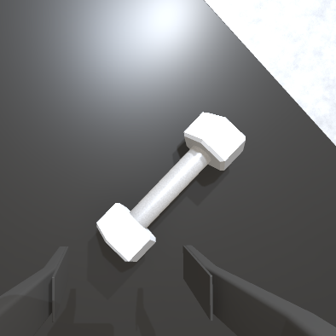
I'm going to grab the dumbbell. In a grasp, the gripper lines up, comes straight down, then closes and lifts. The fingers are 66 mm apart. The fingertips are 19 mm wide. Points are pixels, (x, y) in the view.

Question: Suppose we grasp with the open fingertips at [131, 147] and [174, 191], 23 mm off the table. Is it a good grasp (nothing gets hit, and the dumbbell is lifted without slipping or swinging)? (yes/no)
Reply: no
